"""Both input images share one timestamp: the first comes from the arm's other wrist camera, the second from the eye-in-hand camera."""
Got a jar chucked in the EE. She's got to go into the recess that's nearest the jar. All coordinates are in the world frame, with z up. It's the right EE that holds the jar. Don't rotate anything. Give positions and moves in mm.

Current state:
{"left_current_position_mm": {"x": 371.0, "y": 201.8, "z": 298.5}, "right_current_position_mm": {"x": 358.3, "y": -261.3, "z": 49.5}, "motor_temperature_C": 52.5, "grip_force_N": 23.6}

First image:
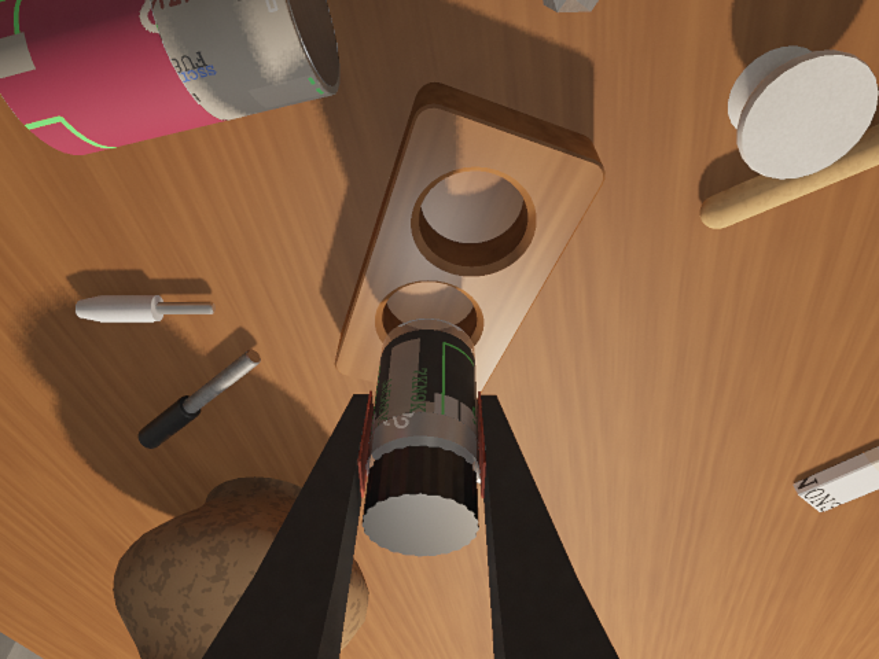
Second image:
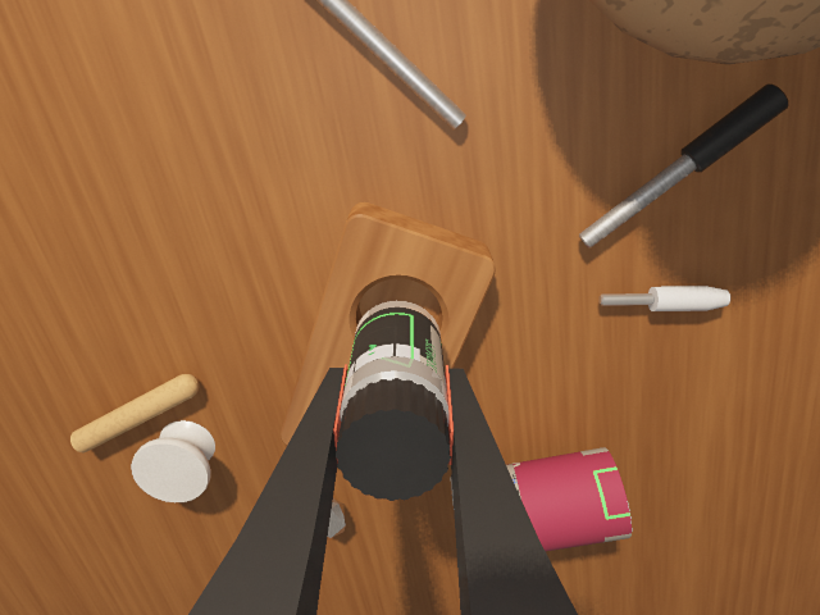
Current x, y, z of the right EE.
{"x": 358.3, "y": -261.3, "z": 49.5}

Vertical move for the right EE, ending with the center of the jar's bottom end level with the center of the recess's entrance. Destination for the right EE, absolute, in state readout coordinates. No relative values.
{"x": 358.3, "y": -261.3, "z": 38.8}
